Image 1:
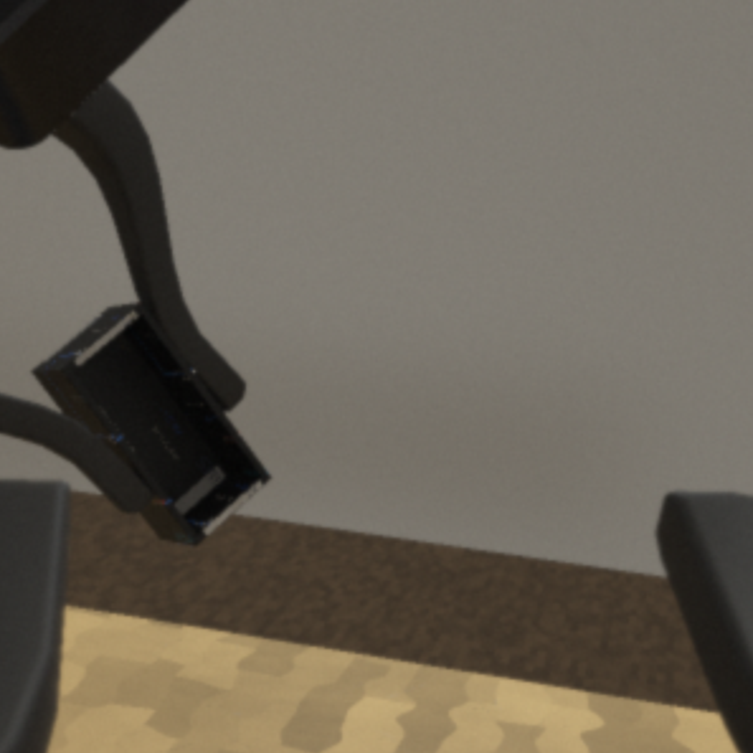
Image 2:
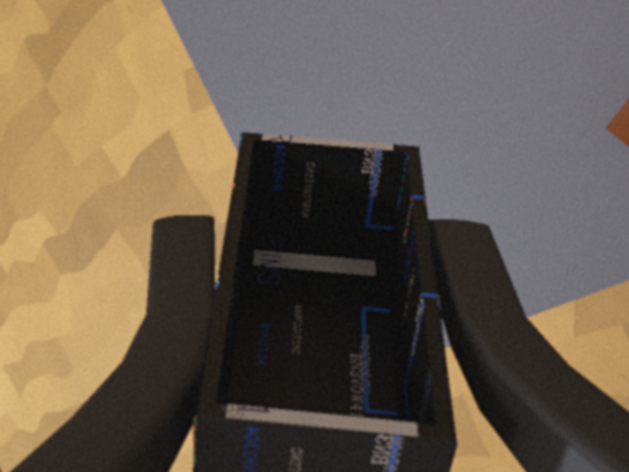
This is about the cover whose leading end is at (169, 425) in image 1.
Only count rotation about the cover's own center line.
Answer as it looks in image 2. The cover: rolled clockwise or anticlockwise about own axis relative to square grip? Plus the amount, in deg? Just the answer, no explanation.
7° clockwise
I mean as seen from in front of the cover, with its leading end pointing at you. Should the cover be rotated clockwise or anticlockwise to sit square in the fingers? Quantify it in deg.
7° anticlockwise
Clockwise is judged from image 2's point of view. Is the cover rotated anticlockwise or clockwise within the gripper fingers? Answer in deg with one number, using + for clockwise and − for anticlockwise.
7
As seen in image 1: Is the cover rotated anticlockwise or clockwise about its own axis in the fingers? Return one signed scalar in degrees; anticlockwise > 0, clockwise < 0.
-7
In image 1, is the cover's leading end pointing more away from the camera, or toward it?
toward
